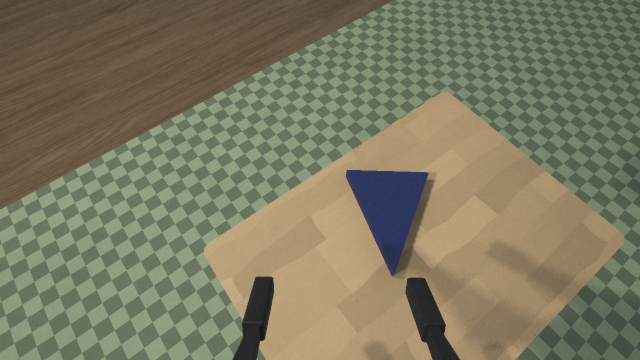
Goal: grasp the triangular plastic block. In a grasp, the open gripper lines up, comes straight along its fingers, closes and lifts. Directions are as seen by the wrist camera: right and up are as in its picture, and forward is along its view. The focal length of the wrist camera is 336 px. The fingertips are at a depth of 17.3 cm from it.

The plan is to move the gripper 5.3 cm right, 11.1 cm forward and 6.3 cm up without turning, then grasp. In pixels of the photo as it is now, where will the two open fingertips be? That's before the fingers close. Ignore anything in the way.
(354, 169) and (434, 169)

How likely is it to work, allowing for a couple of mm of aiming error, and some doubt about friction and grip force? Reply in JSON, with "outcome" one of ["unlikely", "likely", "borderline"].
{"outcome": "unlikely"}

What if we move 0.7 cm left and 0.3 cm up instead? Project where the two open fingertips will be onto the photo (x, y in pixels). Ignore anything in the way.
(261, 279) and (393, 280)

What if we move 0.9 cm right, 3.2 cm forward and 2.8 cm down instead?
(296, 313) and (407, 314)
